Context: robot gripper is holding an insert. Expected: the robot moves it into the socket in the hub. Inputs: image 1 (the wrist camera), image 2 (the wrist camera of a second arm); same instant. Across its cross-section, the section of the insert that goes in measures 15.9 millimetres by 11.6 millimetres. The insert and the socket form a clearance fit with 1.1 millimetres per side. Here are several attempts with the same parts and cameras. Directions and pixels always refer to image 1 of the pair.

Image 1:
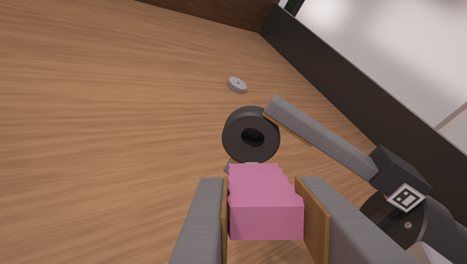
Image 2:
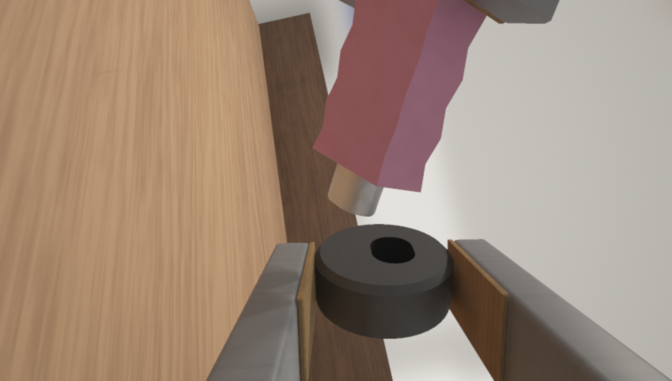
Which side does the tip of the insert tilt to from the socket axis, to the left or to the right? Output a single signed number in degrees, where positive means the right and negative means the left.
-5
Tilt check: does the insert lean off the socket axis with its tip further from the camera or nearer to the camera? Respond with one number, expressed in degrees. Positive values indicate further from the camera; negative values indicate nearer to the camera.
18
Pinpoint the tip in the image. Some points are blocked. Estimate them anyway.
(251, 169)
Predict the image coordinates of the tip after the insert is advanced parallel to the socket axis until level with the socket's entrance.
(252, 156)
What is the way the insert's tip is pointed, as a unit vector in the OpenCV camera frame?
[-0.01, -0.12, 0.99]

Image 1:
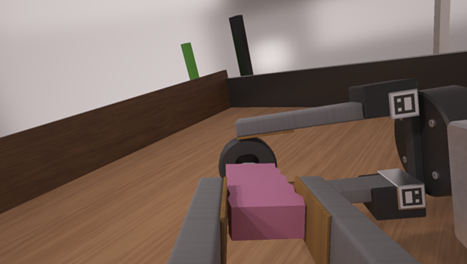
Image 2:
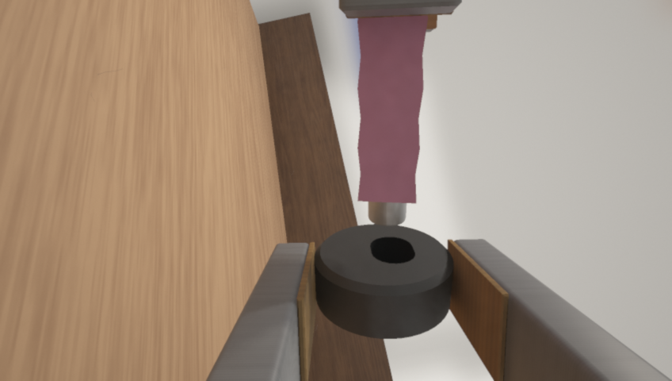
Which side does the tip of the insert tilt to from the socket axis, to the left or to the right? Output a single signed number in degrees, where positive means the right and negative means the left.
-2
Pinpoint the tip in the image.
(248, 170)
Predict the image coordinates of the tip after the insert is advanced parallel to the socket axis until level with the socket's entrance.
(247, 166)
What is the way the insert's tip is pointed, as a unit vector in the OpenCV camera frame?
[-0.05, -0.12, 0.99]
